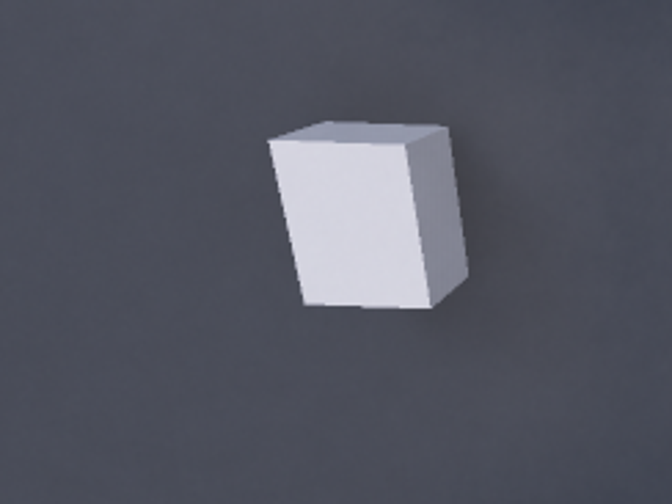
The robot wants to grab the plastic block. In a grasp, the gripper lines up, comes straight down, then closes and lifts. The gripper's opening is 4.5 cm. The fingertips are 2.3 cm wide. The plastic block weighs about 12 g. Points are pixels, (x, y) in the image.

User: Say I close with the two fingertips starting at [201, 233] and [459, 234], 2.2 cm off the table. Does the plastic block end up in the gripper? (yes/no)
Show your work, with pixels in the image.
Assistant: Way in: clear.
Between the pads: nothing. They close 0.3 cm short of it.
Answer: no
